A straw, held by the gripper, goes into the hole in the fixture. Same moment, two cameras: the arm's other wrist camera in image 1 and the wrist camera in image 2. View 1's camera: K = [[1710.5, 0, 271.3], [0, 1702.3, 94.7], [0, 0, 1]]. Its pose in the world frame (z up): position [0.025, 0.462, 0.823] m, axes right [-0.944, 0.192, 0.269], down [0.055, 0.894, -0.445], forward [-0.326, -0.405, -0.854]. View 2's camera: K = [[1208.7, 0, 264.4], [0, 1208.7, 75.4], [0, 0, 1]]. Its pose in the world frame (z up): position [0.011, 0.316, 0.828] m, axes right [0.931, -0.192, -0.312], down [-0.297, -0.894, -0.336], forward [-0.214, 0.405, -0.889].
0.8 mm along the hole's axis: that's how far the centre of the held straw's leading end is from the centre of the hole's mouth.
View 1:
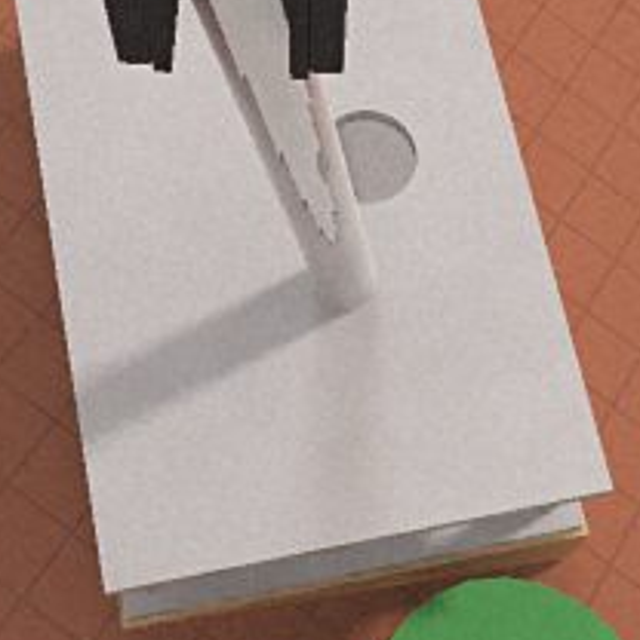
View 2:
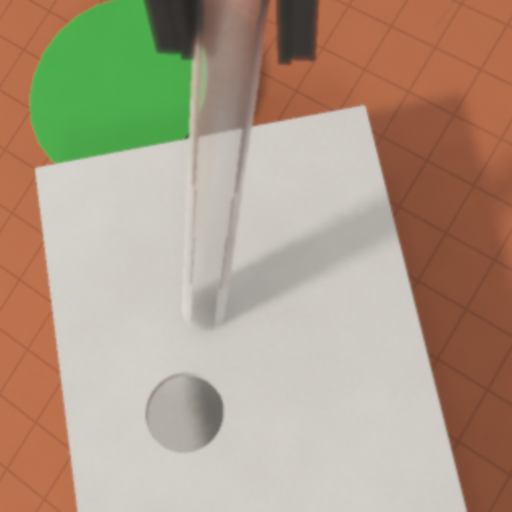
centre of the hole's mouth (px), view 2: [184, 412]
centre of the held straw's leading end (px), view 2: [203, 309]
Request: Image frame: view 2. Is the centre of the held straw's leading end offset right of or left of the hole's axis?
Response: right
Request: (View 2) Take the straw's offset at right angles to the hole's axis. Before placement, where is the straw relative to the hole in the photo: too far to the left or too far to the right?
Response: It's too far to the right.
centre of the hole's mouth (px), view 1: [366, 156]
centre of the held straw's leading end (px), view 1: [346, 279]
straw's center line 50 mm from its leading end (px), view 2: [211, 221]
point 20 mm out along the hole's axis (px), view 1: [370, 108]
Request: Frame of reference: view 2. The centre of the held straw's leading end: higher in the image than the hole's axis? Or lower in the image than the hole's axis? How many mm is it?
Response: higher, 21.7 mm
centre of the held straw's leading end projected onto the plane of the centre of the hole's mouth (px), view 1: [346, 281]
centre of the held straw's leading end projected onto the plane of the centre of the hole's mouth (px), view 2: [204, 310]
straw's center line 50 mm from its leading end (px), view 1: [317, 198]
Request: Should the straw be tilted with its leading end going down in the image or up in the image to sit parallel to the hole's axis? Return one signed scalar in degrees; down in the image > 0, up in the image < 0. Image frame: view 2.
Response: -5
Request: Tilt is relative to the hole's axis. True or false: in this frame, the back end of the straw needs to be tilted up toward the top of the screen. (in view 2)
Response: False
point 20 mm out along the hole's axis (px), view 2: [176, 396]
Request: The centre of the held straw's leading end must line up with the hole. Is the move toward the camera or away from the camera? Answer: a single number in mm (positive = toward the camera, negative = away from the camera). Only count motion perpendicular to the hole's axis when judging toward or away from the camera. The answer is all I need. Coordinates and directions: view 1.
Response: -21.9
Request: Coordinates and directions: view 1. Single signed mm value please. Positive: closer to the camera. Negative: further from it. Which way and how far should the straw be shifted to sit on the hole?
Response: -21.9
